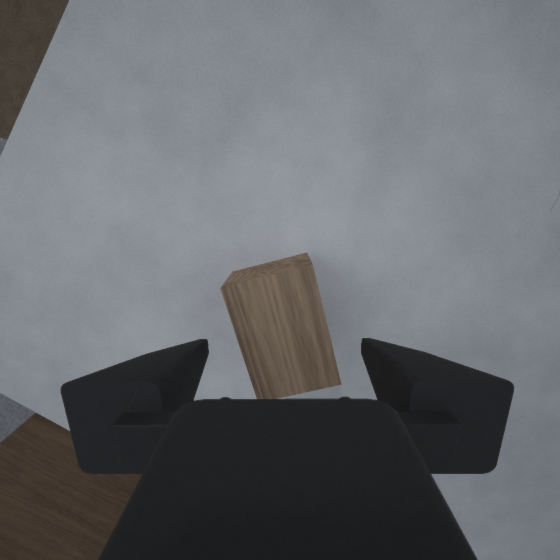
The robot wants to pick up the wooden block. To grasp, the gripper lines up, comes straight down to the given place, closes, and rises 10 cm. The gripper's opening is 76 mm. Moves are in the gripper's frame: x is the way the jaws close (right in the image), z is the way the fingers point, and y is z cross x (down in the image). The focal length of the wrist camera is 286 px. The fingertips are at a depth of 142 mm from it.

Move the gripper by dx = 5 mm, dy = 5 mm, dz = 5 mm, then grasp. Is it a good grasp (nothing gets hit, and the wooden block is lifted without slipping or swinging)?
Yes.

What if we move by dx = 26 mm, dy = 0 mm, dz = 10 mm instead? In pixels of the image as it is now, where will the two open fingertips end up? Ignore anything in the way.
(262, 336) and (406, 335)

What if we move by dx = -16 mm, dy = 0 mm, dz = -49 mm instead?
(124, 417) and (350, 416)

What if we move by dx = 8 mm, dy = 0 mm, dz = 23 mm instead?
(233, 326) and (365, 325)

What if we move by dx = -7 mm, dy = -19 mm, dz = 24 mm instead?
(204, 295) and (339, 294)
